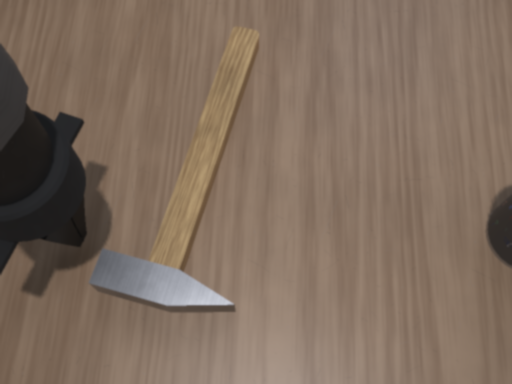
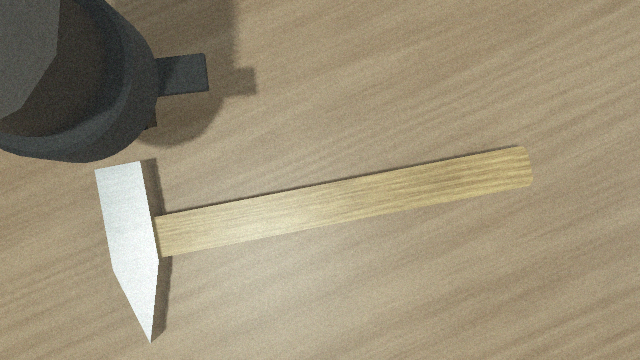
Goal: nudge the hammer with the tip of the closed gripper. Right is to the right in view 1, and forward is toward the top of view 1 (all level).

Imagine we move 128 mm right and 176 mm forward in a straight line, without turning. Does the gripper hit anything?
Yes.
